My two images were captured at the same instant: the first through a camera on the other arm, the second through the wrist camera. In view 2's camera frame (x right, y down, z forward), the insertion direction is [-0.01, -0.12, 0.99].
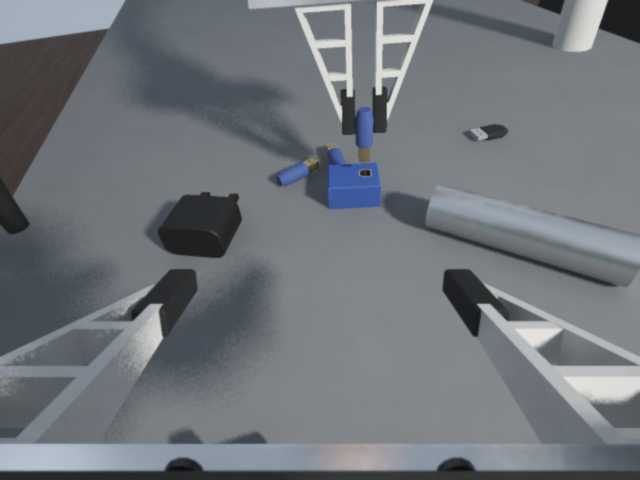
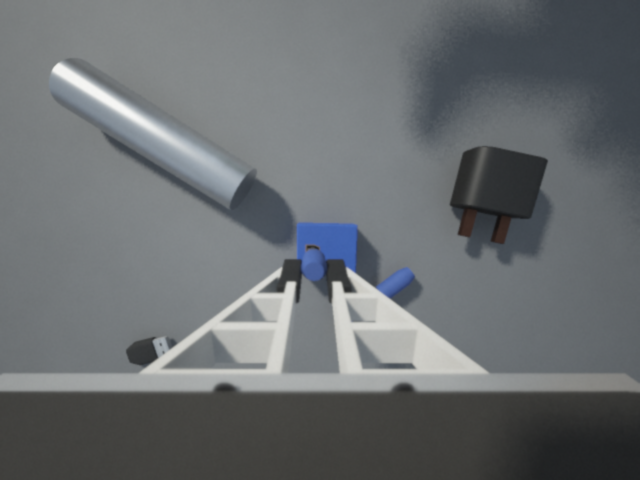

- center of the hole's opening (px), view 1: (365, 172)
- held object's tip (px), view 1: (364, 159)
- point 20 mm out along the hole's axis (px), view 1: (365, 148)
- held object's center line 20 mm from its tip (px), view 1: (364, 133)
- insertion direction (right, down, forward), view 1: [0.08, 0.73, 0.67]
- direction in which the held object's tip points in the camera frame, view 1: [0.07, 0.74, 0.67]
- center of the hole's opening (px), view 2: (312, 252)
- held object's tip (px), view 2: (314, 255)
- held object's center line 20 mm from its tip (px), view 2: (314, 263)
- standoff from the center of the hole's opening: 11 mm
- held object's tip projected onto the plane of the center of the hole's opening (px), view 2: (313, 252)
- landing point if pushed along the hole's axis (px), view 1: (364, 172)
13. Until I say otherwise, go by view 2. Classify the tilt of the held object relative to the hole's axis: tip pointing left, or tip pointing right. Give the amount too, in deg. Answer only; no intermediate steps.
1° right
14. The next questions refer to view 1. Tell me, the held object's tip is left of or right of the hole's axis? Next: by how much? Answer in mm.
1 mm left
